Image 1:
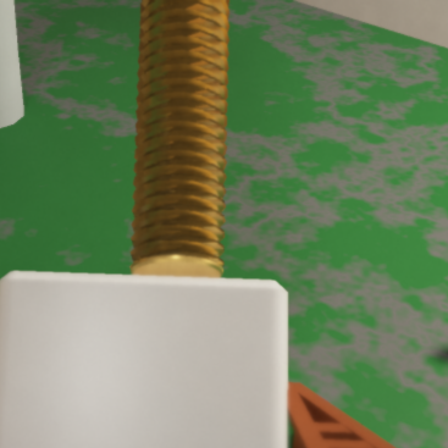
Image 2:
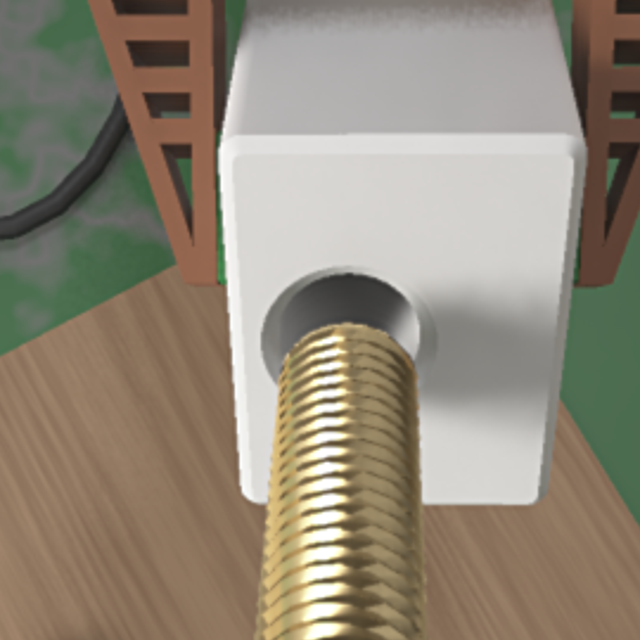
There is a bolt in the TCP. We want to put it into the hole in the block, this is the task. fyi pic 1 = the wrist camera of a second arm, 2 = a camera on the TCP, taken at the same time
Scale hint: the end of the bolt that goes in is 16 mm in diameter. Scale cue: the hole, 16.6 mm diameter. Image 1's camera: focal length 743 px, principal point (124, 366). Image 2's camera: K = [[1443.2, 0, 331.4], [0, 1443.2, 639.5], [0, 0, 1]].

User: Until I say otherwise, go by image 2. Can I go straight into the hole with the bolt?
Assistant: Yes. It's lined up and straight, so slide it straight in.
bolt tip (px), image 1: (176, 275)
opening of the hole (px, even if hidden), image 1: (175, 318)
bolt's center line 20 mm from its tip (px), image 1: (180, 162)
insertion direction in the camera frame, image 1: [-0.04, 0.98, -0.17]
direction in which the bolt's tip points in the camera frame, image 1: [-0.04, 0.98, -0.17]
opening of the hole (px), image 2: (348, 345)
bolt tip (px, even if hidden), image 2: (348, 381)
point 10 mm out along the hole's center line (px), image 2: (347, 394)
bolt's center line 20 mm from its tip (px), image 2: (345, 490)
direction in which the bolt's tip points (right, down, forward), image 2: [0.02, -0.69, 0.72]
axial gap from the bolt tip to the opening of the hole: 7 mm
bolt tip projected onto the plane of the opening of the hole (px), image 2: (348, 345)
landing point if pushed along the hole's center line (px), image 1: (175, 318)
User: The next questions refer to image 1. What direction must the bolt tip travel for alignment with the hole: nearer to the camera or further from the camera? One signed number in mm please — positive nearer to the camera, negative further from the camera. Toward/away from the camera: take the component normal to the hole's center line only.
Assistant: 0
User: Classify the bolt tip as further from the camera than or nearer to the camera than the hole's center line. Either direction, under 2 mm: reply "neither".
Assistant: neither
